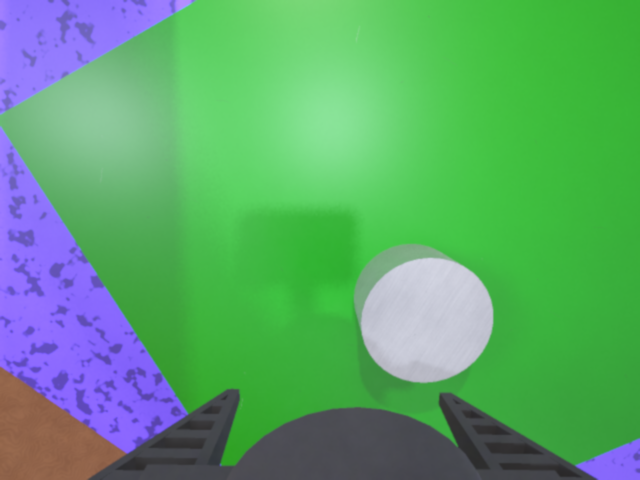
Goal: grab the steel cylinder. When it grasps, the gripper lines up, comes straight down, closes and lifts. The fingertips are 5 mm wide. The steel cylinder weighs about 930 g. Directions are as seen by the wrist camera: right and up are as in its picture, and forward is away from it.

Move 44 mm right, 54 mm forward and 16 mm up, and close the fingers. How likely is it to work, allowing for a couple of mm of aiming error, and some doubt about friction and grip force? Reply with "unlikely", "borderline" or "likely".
likely

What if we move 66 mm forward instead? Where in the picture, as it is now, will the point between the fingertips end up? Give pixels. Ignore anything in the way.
(333, 344)

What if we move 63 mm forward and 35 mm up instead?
(333, 283)

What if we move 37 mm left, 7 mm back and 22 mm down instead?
(238, 467)

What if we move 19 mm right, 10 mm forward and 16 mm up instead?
(384, 346)

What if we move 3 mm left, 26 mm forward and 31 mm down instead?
(329, 439)

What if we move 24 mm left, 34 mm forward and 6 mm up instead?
(285, 351)

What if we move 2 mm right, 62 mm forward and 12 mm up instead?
(337, 325)

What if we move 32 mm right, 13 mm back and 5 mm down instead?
(434, 426)
